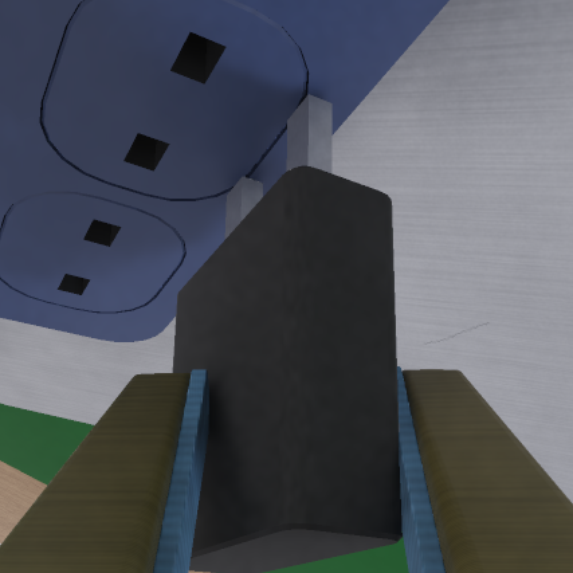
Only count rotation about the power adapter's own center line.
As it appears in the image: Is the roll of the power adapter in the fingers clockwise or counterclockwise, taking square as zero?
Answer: clockwise
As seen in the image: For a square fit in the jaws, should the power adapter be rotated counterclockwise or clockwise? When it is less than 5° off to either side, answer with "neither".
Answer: counterclockwise
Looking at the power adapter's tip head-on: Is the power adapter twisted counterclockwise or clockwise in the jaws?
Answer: counterclockwise
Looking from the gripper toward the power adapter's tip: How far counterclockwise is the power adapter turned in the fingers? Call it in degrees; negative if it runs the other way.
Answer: -29.9
